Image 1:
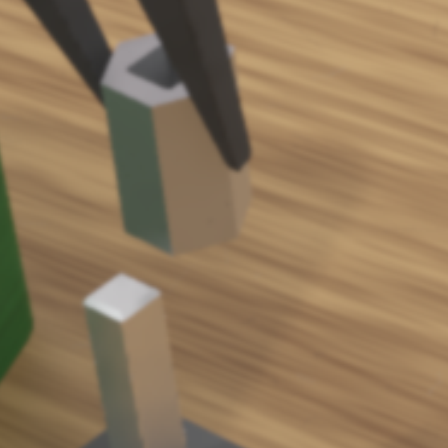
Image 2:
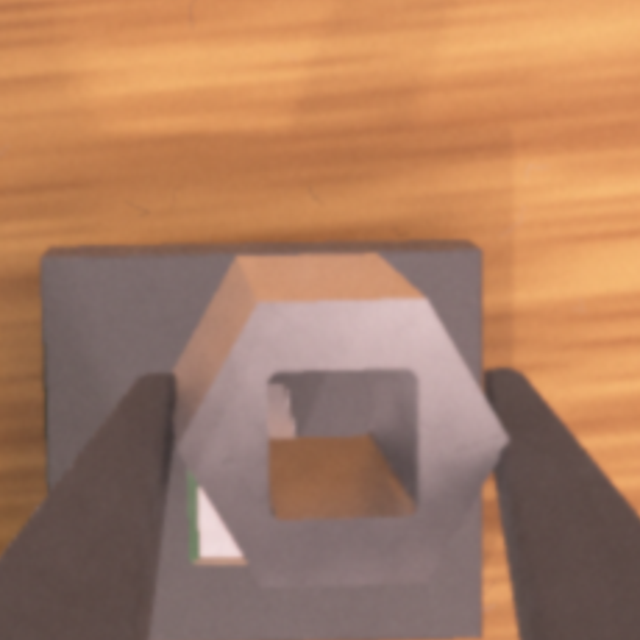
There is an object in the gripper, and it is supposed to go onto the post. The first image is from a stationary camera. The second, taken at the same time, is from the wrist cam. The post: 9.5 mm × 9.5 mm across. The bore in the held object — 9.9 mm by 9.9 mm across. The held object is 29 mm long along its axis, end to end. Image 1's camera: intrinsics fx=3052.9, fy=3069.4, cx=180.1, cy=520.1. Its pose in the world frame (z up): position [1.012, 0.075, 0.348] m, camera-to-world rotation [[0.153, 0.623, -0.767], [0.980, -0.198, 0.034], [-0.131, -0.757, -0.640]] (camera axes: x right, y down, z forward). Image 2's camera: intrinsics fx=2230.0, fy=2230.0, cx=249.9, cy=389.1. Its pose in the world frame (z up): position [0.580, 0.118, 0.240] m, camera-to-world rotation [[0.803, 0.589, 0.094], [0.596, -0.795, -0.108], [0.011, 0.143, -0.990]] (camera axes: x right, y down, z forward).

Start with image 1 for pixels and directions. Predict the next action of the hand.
Tilt the object's back end 2.6 deg farther from the camera, pivoting on its leading end. Move the object 13.0 mm left and 4.4 mm closer to the camera. Then push it straight on.

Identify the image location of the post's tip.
(121, 292)

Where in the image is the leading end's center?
(188, 216)

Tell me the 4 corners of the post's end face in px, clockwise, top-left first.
(87, 297), (120, 272), (155, 288), (121, 313)

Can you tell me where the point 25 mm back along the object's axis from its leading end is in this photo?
(171, 88)

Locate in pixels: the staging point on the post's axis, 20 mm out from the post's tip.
(103, 191)

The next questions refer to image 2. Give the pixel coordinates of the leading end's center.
(307, 375)

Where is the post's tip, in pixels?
(245, 511)

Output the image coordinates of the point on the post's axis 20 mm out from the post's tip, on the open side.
(247, 564)

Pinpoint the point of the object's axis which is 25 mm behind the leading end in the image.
(337, 432)

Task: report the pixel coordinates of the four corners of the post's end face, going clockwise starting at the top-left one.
(196, 465), (291, 463), (293, 557), (198, 558)

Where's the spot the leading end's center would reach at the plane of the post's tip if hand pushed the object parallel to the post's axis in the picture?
(303, 359)

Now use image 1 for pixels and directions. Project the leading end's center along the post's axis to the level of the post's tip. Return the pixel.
(196, 264)
